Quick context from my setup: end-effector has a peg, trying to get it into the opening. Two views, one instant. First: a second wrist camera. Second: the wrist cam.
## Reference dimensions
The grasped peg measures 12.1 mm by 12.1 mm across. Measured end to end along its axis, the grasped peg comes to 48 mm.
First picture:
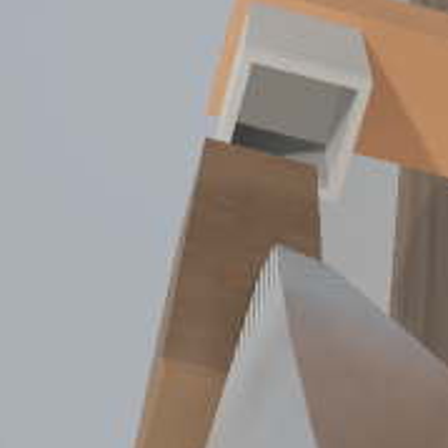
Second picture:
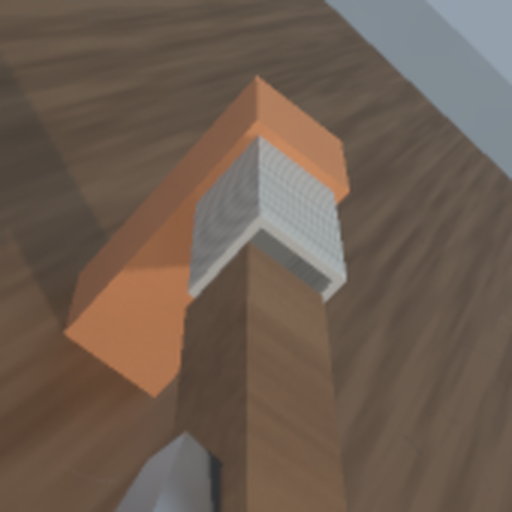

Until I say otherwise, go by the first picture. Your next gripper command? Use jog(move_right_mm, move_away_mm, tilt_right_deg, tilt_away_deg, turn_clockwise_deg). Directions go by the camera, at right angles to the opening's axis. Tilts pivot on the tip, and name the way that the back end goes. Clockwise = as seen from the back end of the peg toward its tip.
jog(4.6, -4.3, 0, 0, 0)

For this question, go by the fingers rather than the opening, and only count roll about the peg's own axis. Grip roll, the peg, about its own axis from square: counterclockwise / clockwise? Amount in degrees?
counterclockwise, 9°

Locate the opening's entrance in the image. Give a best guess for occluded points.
[291, 127]

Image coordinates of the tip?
[246, 201]

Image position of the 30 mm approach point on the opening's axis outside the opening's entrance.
[291, 231]

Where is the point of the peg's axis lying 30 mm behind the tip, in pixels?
[234, 334]

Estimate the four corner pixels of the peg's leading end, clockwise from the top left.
[209, 140], [311, 167], [283, 260], [183, 234]

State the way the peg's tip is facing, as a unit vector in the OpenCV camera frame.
[0.05, -0.25, 0.97]

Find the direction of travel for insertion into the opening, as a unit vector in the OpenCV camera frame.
[0.05, -0.25, 0.97]

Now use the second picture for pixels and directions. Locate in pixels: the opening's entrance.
[266, 286]

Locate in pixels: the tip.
[254, 300]

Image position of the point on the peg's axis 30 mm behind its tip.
[255, 472]

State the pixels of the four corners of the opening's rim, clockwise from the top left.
[261, 227], [333, 281], [272, 343], [200, 291]

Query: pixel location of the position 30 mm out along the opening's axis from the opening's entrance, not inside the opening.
[270, 436]

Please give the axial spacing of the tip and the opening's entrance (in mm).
13 mm

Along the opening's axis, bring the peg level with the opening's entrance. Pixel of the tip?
[254, 246]

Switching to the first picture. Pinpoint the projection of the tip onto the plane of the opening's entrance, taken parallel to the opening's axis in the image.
[250, 160]

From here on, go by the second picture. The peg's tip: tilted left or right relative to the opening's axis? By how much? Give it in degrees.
0°
